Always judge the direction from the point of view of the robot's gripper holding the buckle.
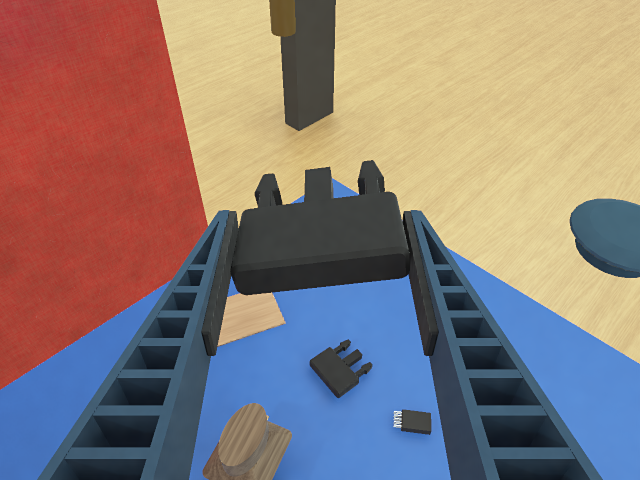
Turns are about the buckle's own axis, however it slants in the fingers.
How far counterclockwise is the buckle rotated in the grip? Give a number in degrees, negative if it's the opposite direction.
8

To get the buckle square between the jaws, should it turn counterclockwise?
No
